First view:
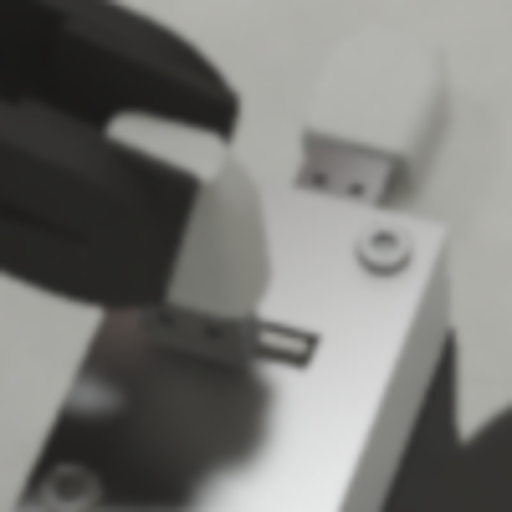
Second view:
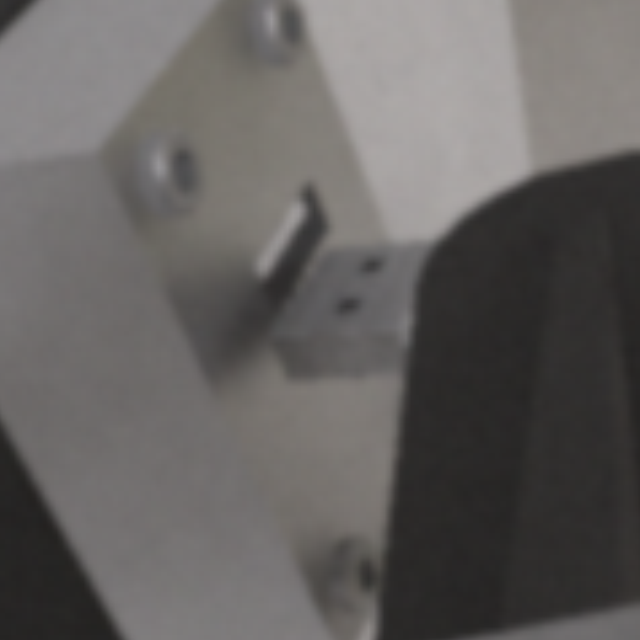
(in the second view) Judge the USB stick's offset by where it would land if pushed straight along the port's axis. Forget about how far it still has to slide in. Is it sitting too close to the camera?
Yes

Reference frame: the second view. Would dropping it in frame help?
No

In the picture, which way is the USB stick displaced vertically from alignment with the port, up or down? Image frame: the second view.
Down
